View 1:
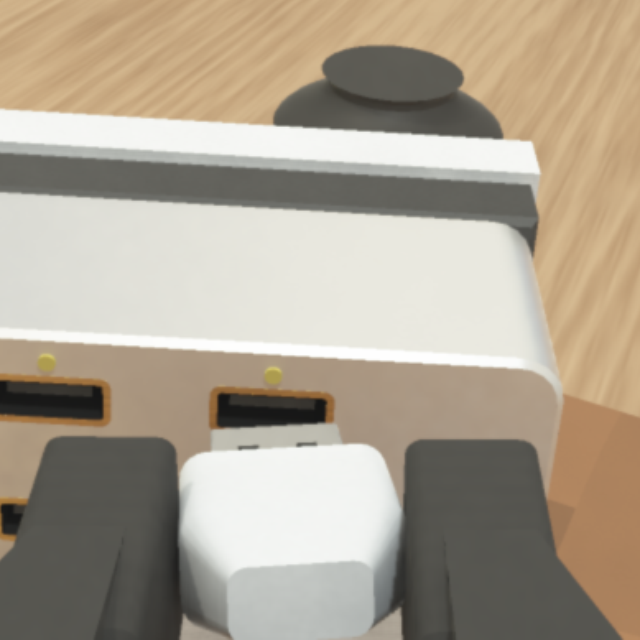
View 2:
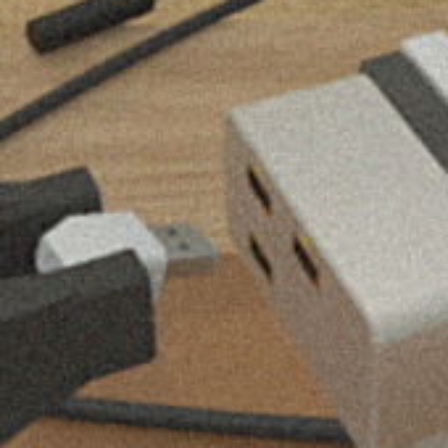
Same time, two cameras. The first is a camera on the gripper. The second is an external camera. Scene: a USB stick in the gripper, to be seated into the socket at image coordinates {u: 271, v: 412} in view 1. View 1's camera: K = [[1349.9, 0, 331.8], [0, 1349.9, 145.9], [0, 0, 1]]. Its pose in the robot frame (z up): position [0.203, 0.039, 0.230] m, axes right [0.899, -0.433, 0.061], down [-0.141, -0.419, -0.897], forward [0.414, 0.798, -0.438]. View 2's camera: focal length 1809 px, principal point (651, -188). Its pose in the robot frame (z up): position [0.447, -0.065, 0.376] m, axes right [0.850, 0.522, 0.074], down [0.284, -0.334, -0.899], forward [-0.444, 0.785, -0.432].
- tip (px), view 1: (274, 447)
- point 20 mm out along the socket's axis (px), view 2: (207, 292)
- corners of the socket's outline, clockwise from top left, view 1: (217, 392), (327, 398), (324, 433), (216, 427)
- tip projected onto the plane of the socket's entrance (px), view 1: (284, 324)
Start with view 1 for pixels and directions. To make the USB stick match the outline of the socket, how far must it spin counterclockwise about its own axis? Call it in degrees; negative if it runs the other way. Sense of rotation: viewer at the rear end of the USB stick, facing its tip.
-3.5
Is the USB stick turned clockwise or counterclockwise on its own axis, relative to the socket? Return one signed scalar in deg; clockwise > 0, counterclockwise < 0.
-3.5
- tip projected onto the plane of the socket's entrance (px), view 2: (307, 215)
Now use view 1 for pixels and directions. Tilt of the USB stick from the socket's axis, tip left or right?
left
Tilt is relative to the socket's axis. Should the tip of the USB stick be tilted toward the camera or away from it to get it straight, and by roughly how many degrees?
Toward the camera, 17.4°
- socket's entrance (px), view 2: (305, 261)
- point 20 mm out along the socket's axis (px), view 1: (260, 536)
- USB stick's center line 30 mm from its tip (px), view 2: (50, 265)
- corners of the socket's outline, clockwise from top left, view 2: (293, 233), (318, 270), (318, 289), (294, 252)
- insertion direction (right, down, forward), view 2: [0.85, -0.17, 0.51]
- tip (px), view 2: (202, 247)
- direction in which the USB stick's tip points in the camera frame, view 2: [0.73, 0.06, 0.68]
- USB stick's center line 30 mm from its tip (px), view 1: (301, 601)
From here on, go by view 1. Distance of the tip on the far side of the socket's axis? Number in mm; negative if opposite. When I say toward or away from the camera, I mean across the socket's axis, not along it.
-11.9
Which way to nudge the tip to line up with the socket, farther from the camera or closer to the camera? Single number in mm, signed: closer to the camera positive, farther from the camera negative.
-11.9
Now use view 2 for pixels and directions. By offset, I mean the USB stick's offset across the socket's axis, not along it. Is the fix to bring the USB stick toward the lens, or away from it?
Away from the lens, 8.5 mm.
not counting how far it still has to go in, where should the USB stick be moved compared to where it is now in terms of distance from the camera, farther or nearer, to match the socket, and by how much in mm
farther, 8.5 mm
